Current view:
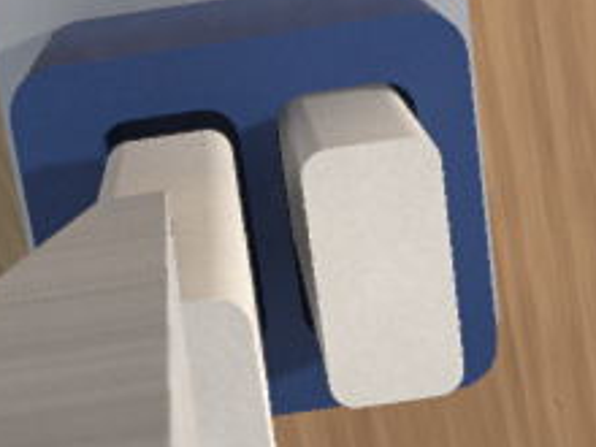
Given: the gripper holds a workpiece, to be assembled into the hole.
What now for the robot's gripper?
It's lined up and straight, so guide it straight in.
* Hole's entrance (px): (184, 239)
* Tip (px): (185, 255)
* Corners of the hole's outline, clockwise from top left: (94, 125), (234, 104), (271, 348), (137, 368)
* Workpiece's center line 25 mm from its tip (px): (184, 324)
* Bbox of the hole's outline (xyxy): [94, 104, 271, 368]
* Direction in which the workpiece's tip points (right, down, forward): [-0.02, -0.27, 0.96]
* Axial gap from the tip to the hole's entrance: 7.3 mm
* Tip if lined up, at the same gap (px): (184, 256)
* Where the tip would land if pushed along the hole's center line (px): (185, 238)
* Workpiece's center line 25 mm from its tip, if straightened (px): (184, 324)
